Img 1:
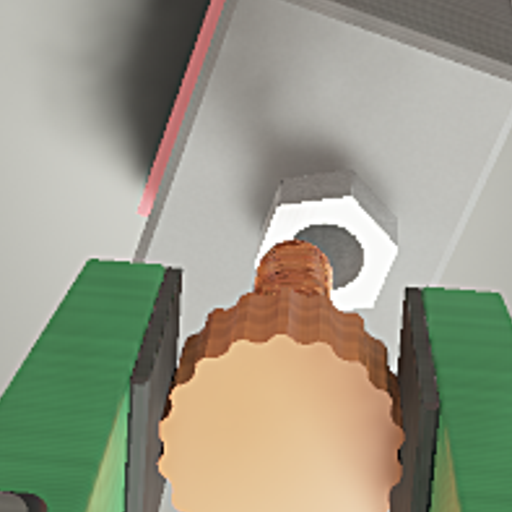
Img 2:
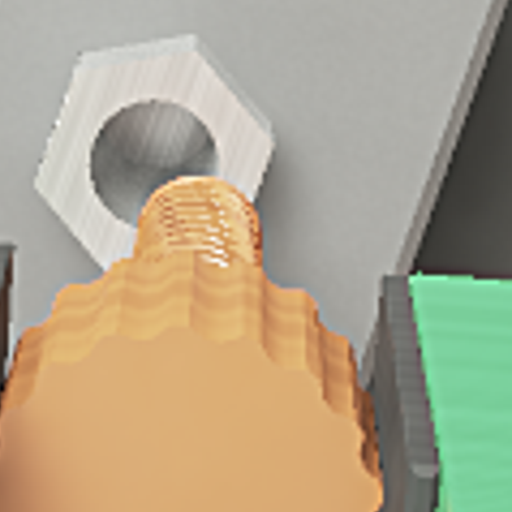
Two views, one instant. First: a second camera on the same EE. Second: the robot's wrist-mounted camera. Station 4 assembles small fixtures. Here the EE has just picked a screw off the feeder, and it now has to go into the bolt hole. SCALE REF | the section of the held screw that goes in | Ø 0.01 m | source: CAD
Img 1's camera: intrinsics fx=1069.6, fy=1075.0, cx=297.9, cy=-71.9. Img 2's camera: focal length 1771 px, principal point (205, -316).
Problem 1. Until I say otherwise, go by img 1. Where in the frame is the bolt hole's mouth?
(325, 256)
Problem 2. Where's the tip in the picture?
(294, 273)
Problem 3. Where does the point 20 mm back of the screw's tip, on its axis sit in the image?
(287, 357)
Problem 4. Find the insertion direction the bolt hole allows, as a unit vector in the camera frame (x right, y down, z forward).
[0.07, -0.30, 0.95]
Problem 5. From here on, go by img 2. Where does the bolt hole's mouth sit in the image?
(154, 164)
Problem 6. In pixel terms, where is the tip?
(199, 231)
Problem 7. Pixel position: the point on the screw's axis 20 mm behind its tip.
(189, 366)
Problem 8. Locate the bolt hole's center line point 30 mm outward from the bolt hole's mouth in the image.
(144, 283)
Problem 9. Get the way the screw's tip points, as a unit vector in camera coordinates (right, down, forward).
[0.03, -0.15, 0.99]
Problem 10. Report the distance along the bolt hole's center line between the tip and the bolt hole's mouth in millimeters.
8 mm
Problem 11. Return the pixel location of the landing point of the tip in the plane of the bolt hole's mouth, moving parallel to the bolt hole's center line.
(199, 201)
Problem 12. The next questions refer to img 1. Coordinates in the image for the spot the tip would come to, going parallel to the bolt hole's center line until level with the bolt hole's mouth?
(298, 236)
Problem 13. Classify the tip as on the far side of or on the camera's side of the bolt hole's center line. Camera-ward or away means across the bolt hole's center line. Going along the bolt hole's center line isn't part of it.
Camera's side
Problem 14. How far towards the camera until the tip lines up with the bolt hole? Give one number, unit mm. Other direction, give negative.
-3
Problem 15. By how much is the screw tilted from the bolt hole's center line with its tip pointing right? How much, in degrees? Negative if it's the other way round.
-1
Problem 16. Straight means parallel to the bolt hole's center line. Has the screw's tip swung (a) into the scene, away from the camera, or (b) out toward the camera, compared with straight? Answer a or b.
a
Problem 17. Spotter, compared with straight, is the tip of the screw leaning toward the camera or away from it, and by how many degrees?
Away from the camera, 9°
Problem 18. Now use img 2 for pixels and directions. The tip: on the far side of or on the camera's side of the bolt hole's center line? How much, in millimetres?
3 mm to the far side
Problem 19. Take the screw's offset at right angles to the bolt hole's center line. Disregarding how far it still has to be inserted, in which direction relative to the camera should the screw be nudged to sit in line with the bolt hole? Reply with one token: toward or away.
toward
